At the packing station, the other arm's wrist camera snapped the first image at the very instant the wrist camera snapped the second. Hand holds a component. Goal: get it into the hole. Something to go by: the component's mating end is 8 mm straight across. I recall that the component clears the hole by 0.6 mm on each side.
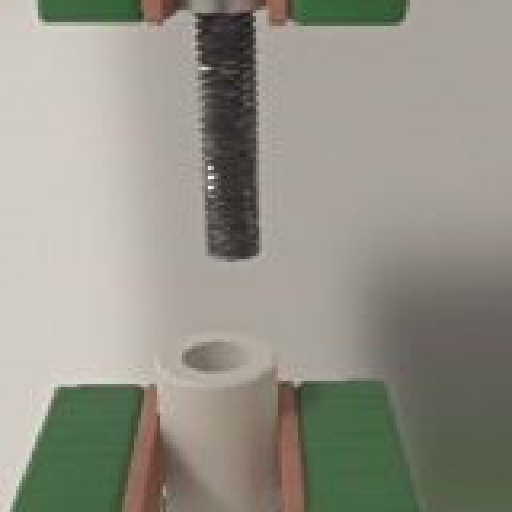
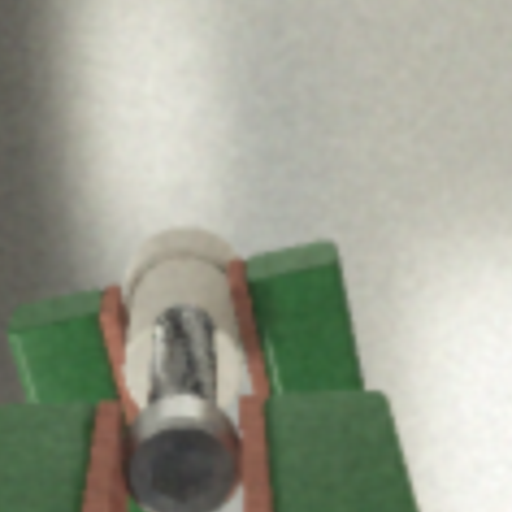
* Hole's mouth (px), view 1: (216, 356)
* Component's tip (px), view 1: (233, 252)
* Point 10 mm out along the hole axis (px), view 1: (212, 286)
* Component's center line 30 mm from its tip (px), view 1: (225, 23)
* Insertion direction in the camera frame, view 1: [0.02, 0.88, 0.47]
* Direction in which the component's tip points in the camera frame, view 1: [0.02, 0.88, 0.48]
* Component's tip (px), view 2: (183, 330)
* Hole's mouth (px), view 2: (183, 373)
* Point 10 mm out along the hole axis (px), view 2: (183, 404)
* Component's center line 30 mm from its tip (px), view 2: (182, 438)
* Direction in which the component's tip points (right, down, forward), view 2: [-0.03, -0.43, 0.90]
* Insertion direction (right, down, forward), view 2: [-0.03, -0.43, 0.90]
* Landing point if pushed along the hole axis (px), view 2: (184, 300)
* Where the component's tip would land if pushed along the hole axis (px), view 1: (235, 322)
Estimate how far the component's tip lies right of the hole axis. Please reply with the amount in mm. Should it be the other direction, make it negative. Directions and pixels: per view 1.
2.9
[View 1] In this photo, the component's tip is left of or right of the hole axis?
Right
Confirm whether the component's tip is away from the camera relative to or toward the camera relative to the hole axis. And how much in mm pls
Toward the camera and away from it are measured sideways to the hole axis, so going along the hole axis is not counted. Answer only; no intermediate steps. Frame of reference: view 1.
Away, 10.3 mm
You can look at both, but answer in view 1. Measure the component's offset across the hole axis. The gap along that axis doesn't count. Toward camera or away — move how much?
10.3 mm toward the camera.
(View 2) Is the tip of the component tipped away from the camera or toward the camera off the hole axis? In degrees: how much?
0 degrees
